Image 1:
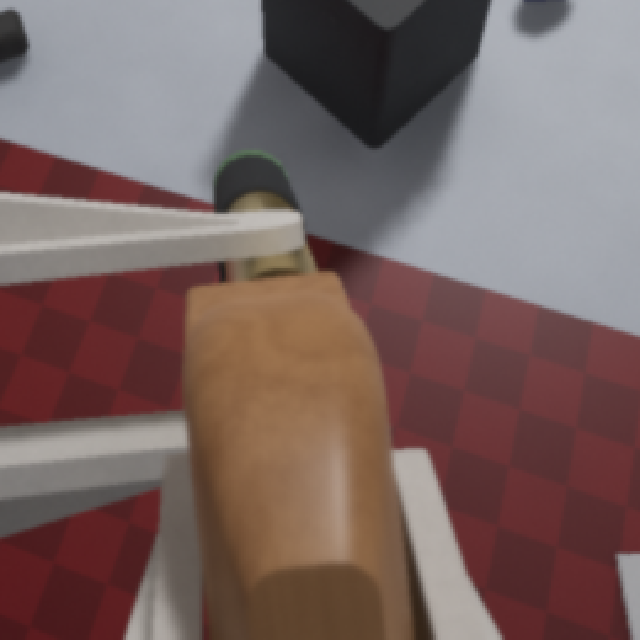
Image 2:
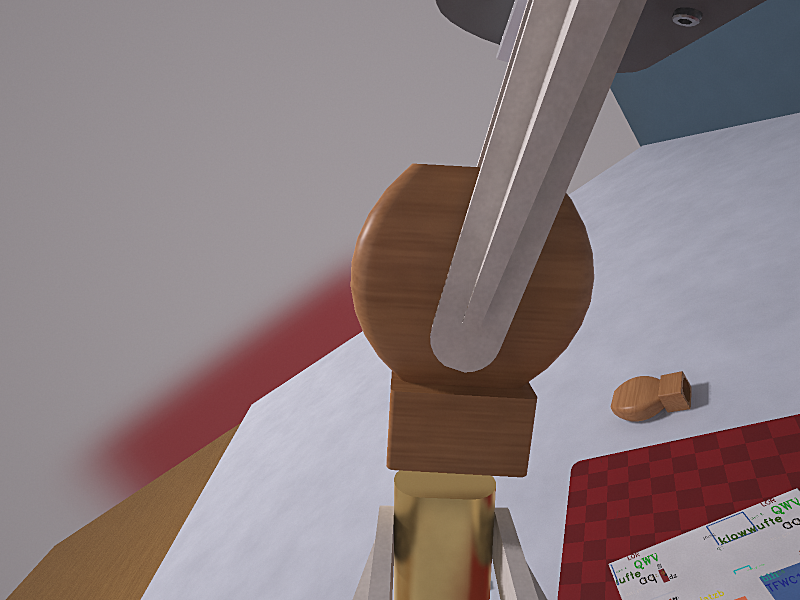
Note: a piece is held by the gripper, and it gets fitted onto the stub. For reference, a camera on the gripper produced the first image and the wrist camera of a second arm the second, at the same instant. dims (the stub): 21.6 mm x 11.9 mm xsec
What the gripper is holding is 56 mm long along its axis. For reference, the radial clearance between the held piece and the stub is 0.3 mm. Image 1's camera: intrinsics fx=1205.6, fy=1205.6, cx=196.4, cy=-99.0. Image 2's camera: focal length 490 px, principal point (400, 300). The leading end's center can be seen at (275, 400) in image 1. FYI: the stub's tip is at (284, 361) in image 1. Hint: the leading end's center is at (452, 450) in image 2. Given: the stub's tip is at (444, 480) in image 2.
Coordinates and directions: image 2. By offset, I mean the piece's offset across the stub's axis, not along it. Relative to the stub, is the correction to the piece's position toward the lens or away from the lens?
Away from the lens

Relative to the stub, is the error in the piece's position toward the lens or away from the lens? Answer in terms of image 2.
Toward the lens

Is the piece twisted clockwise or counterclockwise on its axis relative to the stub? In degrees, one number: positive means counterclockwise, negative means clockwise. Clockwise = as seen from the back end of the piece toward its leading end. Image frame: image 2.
+2.8

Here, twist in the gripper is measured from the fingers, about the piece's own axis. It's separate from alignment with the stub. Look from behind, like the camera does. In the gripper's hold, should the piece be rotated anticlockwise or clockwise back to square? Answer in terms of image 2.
It should be rotated clockwise by 5.5 degrees.

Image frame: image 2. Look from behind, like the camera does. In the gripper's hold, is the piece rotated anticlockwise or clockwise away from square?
It's rotated anticlockwise by 5.5 degrees.

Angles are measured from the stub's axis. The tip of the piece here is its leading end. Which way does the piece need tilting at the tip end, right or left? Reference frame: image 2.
Right

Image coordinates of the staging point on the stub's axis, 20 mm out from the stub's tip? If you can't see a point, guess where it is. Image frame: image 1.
(298, 424)

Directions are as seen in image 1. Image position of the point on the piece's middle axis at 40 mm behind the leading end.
(308, 609)

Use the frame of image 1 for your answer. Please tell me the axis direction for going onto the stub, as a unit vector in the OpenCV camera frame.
[0.01, 0.07, 1.00]

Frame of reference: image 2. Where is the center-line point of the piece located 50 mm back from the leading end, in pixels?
(475, 201)

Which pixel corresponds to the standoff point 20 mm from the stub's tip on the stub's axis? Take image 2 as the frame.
(446, 393)

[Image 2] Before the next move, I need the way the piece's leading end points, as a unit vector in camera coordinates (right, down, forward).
[-0.06, 0.97, 0.25]

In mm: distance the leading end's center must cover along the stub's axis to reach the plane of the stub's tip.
8.3 mm

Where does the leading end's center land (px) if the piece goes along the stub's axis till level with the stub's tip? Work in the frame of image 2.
(451, 485)

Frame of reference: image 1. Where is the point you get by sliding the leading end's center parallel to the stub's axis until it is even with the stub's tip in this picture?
(271, 375)
